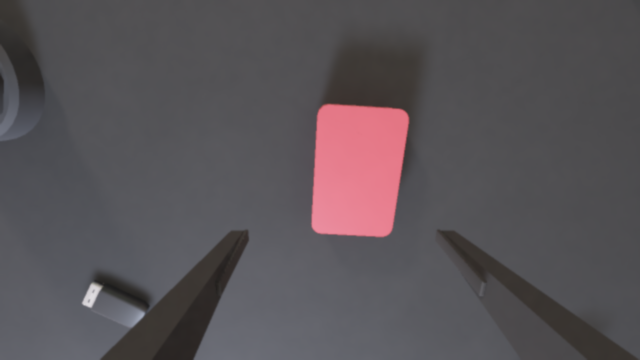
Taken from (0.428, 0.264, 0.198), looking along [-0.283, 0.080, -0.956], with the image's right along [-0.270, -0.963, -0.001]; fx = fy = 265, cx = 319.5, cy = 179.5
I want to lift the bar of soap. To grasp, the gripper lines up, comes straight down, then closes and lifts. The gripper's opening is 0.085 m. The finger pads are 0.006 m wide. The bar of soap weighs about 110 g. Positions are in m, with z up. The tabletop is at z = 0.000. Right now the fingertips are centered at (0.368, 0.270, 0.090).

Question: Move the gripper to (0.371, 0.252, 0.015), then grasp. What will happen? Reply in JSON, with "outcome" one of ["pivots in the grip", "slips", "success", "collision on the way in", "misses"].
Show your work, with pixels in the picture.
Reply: Open fingertips: (298, 173) and (416, 174)
Their height above the table: 0.015 m
Way in: clear.
The fingers overlap it by 0.011 m from their tips.
Width at the pads: 0.057 m
Once gripped, the pads press on it head-on.
Weight: about 110 g
Center of mass: (354, 170), 0.002 m horizontally from the middle of where it's gripped
The pads can hold that.
Answer: {"outcome": "success"}

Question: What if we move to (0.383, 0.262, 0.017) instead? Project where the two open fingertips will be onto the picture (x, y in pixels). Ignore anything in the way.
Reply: (279, 161) and (401, 161)

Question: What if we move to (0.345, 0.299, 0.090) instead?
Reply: (210, 290) and (383, 290)

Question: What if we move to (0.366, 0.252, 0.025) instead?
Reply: (299, 184) and (423, 184)
